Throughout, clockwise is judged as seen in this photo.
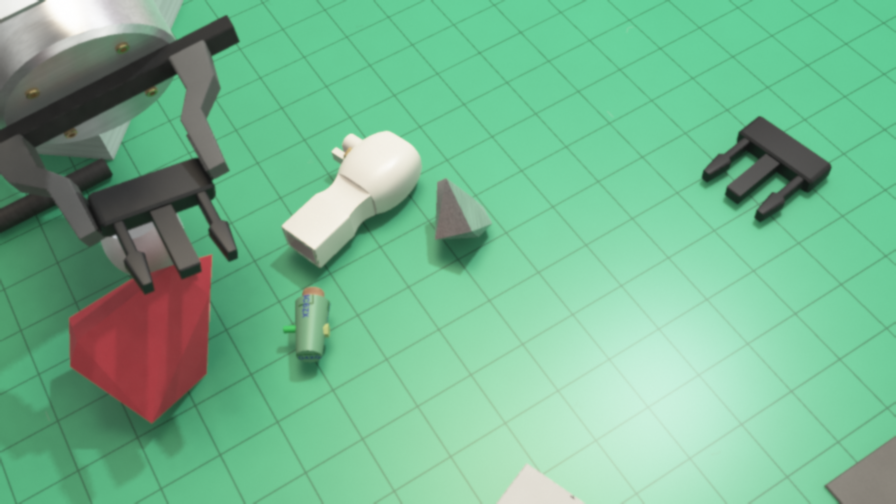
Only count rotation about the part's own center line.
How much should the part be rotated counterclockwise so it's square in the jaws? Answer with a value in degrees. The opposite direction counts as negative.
+15
